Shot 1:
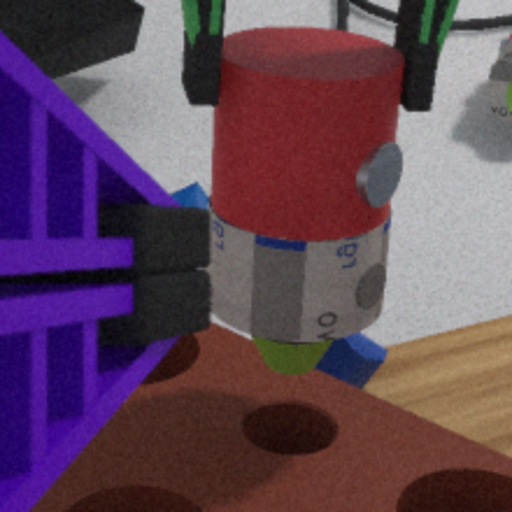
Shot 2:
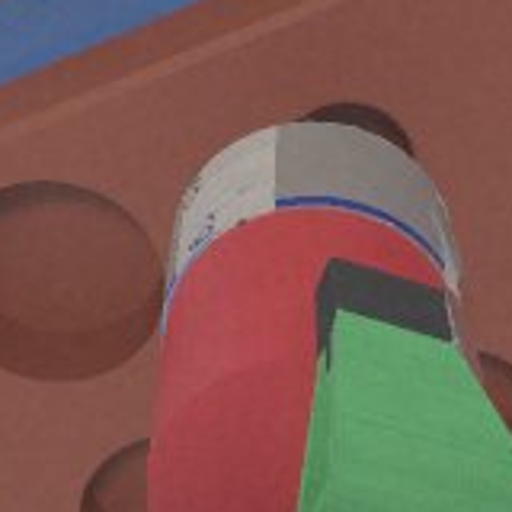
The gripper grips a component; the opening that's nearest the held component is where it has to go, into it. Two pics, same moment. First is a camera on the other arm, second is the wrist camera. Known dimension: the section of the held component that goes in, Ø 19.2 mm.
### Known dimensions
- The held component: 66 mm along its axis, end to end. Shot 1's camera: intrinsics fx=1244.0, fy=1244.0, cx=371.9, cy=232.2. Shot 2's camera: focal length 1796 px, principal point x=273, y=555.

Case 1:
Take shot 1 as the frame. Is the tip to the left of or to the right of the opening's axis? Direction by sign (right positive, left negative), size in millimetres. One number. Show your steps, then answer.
Tip at x=290, y=362, opening at x=289, y=426
Gap along the axis ≈ 12.2 mm
Pushed straight in, it lands at x=285, y=411
Its miss has a component of 5.0 px left
Scale that way ≈ 4.79 px/mm
Offset = 5.0 / 4.79 = 1.0 mm
=> -1.0
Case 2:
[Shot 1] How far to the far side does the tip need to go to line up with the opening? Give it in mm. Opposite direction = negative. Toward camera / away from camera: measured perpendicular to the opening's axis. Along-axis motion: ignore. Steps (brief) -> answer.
Shot 1: tip at x=290, y=362, opening at x=289, y=426
Shot 2: tip at x=311, y=197, opening at x=344, y=171
Let g be the gap along the axis, d the offset away from shot 1's camera, and s the offset to the right in shot 1
s ≈ -1.0 mm
In shot 1 it looks 13.1 mm out along the axis: 0.83 g + 0.55 d = 13.1
In shot 2 it looks 2.9 mm out along the axis: 0.43 g - 0.58 d - 0.69 s = 2.9
Solving: g = 12.3 mm, d = 5.3 mm
=> -5.3
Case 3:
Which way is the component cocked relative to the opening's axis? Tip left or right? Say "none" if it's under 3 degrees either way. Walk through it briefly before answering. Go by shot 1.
Tip at x=290, y=362
50 mm back along its center line: x=305, y=134
If it were straight, that would be at x=314, y=135
The difference has a component of 9.3 px left
At about 5.26 px/mm, that's 9.3 / 5.26 = 1.8 mm
Its back end leans asin(1.8 / 50) = 2° that way, so its tip points right
=> none
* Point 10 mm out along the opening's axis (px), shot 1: x=293, y=384
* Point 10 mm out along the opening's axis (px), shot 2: x=347, y=203
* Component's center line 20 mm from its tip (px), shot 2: x=311, y=273
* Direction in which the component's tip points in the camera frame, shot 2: [0.02, -0.63, 0.78]
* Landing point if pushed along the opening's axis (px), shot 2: x=309, y=157
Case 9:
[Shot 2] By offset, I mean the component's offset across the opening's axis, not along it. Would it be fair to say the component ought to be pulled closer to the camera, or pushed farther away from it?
pushed
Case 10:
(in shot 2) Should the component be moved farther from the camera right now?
Yes
